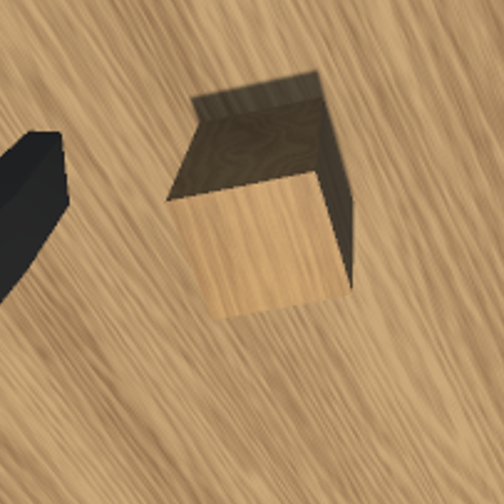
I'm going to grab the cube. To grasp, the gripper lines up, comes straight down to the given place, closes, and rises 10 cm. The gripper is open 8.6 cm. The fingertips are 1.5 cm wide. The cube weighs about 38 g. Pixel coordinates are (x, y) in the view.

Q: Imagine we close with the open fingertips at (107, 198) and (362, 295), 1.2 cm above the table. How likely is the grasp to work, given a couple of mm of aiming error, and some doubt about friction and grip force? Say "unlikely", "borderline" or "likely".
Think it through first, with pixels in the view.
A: Way in: clear.
The fingers overlap it by 2.8 cm from their tips.
They meet a corner or a slope.
That's too steep for friction to hold.
Answer: unlikely
